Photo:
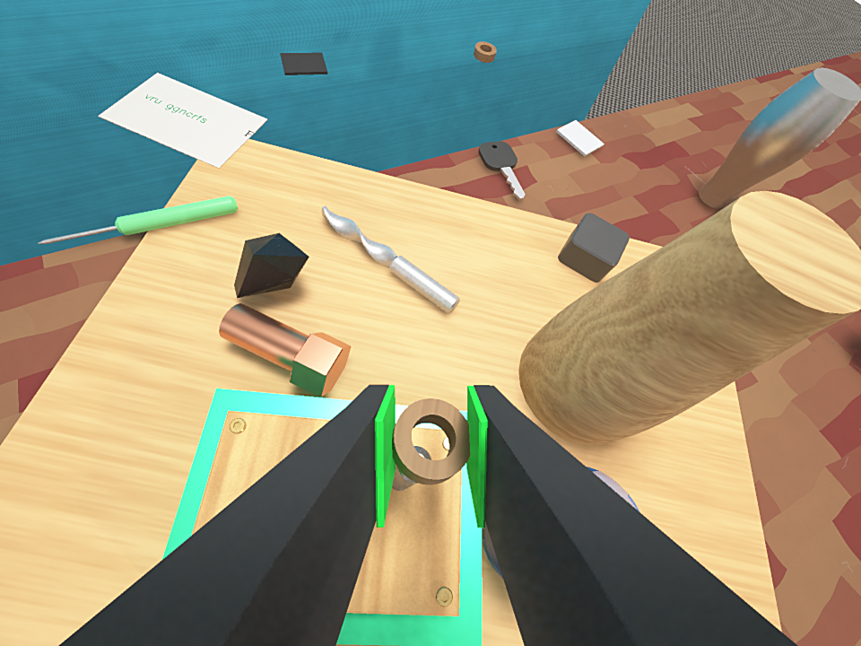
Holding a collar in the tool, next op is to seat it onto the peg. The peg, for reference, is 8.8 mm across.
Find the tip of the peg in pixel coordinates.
(416, 462)
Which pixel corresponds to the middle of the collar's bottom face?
(428, 444)
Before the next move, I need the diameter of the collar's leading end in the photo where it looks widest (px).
78 px
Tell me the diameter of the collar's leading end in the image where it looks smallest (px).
73 px
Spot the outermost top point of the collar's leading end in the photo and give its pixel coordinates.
(427, 408)
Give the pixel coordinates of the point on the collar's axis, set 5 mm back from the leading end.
(432, 438)
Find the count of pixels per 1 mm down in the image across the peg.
4.3
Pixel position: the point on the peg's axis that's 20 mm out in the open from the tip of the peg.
(427, 452)
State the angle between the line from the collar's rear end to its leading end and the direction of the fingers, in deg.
41 deg
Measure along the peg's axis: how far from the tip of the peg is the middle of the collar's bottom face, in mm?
Hard to tell from nearly end-on: about 0 to 7 mm. A side view would settle it.
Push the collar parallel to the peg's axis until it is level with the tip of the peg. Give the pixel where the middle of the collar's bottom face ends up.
(427, 445)
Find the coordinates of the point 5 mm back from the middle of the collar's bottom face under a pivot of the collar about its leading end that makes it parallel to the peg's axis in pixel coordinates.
(431, 441)
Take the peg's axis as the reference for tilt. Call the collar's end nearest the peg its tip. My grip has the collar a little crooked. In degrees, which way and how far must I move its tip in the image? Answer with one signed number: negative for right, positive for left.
-4°
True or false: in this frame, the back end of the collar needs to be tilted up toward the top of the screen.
False
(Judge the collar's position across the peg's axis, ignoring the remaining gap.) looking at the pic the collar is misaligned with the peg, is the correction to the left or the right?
to the left
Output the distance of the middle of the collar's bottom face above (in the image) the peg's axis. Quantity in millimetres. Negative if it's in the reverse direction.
+4
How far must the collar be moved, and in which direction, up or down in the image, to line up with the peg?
4 mm down
